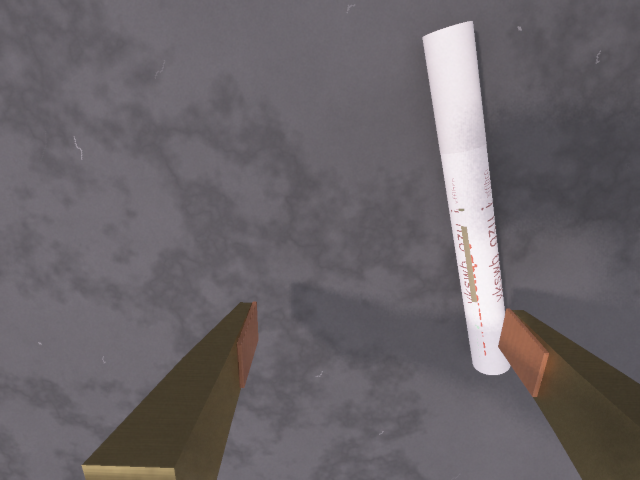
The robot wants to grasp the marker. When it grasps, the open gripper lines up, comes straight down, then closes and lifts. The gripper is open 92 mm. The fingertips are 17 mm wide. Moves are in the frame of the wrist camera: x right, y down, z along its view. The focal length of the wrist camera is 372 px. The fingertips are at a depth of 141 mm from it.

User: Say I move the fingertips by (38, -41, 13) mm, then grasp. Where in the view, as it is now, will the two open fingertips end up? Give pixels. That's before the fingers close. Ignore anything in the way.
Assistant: (355, 216) and (578, 221)

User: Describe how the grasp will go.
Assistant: It's held firmly, and lifts cleanly.
